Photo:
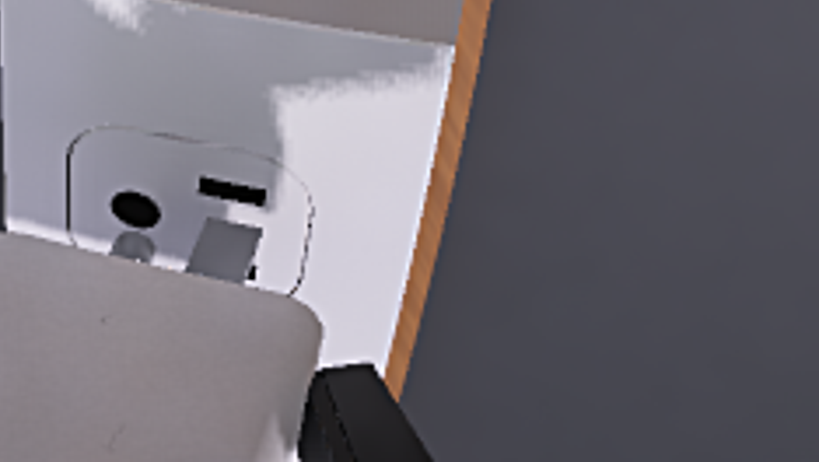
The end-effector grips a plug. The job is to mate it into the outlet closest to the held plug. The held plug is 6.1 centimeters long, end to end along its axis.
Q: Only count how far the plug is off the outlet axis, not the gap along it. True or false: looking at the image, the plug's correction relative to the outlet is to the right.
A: False
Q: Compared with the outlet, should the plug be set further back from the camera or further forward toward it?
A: Further forward
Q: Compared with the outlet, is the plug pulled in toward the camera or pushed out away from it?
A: Pushed out
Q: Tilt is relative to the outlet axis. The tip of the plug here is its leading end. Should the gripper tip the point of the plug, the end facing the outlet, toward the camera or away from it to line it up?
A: Toward the camera
